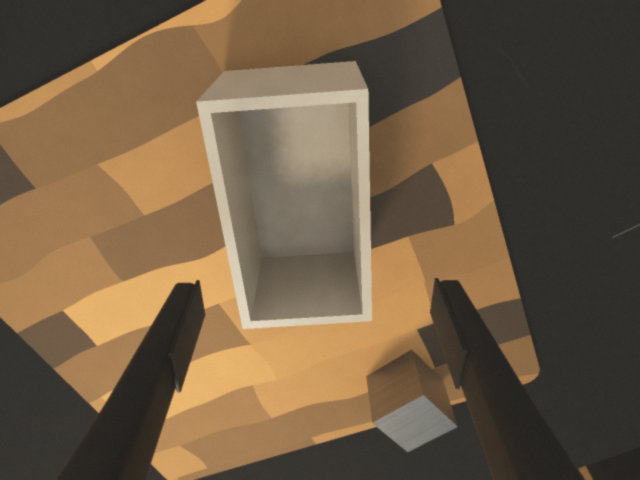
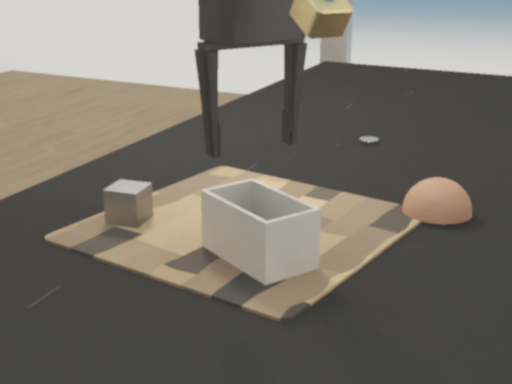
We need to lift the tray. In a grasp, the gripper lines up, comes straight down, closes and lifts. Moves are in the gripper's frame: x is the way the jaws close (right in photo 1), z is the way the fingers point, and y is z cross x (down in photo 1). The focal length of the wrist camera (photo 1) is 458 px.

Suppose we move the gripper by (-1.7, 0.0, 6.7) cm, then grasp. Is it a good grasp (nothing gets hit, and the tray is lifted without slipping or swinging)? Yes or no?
No

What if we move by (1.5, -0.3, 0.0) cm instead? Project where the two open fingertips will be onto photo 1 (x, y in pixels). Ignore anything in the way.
(251, 288) and (483, 285)

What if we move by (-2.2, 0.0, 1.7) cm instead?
(147, 265) and (353, 263)

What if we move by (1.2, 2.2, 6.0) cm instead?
(267, 252) and (422, 251)

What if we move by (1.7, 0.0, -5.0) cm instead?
(237, 453) and (576, 449)

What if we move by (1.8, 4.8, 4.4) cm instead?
(281, 323) and (436, 321)

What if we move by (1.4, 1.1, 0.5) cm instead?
(255, 315) and (467, 312)

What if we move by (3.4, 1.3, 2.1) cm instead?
(318, 289) and (511, 287)

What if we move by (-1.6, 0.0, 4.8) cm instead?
(187, 221) and (362, 219)
